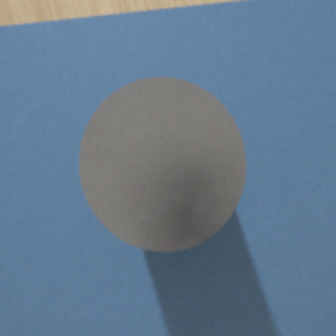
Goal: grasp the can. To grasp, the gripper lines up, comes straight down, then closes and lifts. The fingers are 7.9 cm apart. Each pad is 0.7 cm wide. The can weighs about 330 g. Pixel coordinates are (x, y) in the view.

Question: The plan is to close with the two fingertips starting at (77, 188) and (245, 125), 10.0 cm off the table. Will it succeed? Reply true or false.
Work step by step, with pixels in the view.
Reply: Way in: clear.
The fingers overlap it by 2.2 cm from their tips.
Width at the pads: 6.5 cm
Once gripped, the pads press on it about 10° from head-on.
Weight: about 330 g
Center of mass: (169, 178), 0.7 cm horizontally from the middle of where it's gripped
The pads can hold that.
Answer: true
